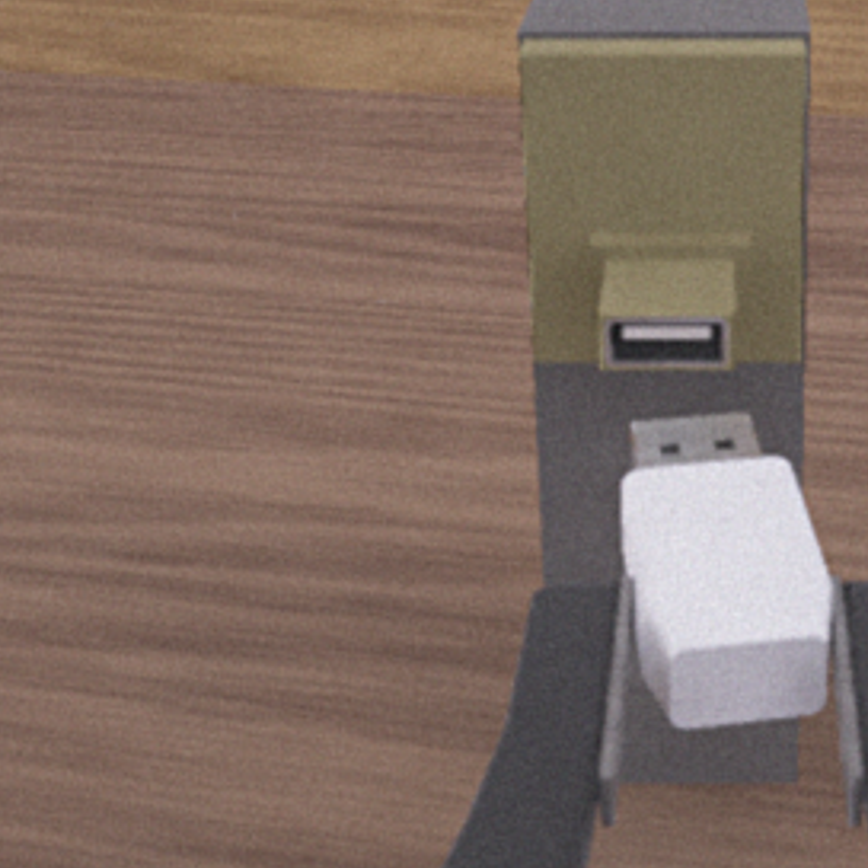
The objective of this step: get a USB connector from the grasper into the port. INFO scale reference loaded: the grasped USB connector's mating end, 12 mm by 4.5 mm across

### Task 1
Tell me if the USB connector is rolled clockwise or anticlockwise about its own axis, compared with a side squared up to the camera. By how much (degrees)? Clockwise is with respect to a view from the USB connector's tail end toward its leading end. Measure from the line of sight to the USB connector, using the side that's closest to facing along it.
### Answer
11° clockwise
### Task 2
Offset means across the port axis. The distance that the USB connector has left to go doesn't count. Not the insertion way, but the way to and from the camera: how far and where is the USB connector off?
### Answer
2 mm too far from the camera
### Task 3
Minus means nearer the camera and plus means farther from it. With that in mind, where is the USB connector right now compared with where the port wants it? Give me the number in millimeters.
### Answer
+2 mm
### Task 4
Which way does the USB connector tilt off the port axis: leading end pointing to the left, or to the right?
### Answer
Left
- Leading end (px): [690, 435]
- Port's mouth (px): [666, 342]
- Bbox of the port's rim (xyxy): [609, 322, 723, 362]
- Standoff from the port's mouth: 15 mm
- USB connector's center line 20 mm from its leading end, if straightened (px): [684, 558]
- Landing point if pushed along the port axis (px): [693, 362]
